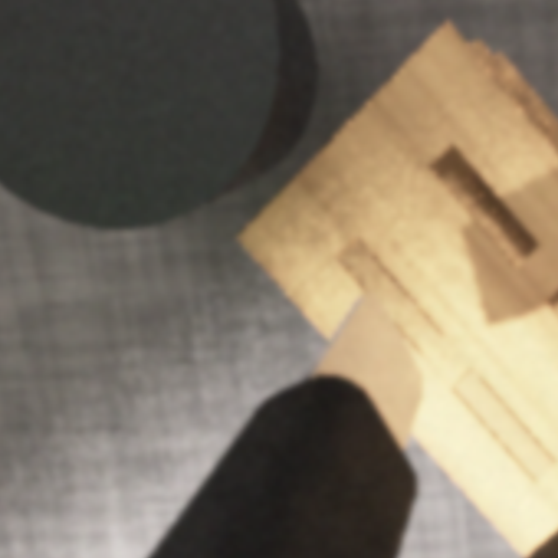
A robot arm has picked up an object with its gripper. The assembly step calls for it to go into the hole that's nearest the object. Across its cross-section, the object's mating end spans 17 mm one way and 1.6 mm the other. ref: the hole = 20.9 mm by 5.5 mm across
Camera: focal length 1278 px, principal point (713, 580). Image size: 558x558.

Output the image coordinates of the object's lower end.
(397, 334)

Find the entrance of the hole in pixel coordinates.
(390, 296)

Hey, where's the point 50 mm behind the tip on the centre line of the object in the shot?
(344, 441)

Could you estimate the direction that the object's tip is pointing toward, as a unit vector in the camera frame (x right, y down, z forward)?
[-0.10, -0.43, 0.90]

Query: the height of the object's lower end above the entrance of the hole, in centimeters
1.3 cm

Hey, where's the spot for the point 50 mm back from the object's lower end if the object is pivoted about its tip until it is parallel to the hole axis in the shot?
(258, 364)

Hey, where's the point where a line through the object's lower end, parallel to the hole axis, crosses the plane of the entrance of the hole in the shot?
(424, 328)

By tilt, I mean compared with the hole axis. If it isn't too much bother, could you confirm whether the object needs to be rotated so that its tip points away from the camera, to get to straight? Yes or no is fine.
No

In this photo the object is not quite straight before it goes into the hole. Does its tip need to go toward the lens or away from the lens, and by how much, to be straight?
Toward the lens, 9°

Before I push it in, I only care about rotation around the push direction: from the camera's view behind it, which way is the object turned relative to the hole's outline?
Clockwise

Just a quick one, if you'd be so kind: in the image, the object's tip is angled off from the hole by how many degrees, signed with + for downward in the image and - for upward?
-12°

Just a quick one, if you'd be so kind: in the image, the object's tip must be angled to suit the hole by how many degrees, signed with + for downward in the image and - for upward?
+12°

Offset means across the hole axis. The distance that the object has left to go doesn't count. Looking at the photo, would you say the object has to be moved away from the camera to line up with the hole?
Yes

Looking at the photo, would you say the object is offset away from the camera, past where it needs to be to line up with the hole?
No
